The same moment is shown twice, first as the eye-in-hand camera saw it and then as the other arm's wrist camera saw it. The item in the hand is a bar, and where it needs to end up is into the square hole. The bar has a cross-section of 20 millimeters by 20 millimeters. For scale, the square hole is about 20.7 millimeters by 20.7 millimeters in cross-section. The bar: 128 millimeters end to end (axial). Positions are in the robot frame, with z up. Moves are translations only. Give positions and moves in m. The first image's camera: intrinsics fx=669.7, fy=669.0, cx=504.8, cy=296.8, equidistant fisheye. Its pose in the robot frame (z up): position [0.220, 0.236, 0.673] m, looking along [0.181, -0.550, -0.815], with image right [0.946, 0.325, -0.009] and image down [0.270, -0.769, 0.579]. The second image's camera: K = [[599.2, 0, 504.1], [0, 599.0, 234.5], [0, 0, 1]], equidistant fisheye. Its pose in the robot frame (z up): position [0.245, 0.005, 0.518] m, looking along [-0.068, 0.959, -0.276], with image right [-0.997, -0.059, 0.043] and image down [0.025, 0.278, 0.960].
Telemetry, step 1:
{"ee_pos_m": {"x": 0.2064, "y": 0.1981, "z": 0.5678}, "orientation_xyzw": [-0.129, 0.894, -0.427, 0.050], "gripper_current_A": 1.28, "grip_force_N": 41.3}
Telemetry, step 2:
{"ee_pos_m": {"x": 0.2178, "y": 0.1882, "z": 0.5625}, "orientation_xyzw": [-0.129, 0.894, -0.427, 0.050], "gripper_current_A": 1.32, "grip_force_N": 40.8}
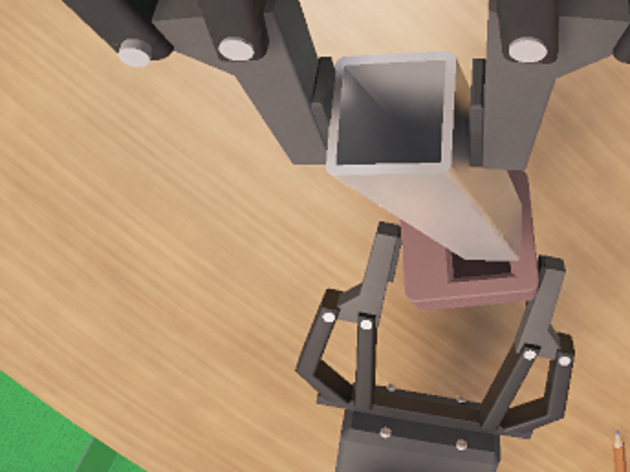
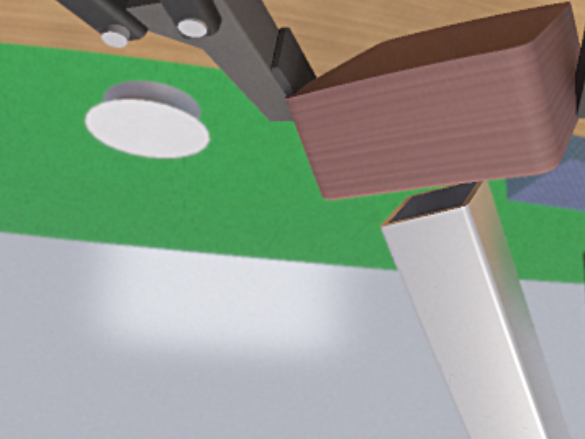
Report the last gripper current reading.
1.32 A
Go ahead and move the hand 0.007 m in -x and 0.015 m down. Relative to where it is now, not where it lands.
{"x": -0.0070, "y": 0.0000, "z": -0.0150}
